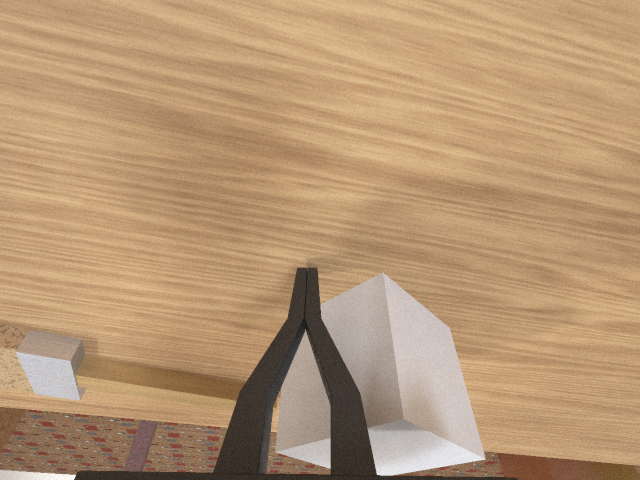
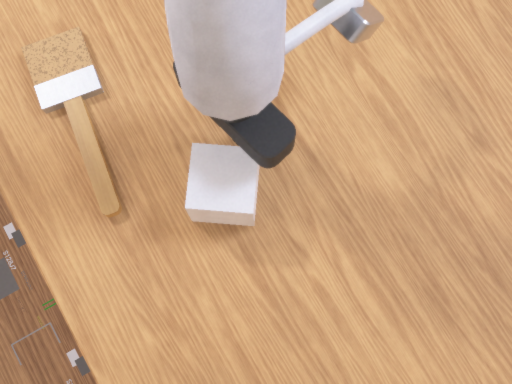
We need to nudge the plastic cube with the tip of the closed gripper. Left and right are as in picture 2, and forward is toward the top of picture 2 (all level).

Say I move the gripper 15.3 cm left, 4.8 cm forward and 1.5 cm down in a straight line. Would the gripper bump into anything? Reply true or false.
true
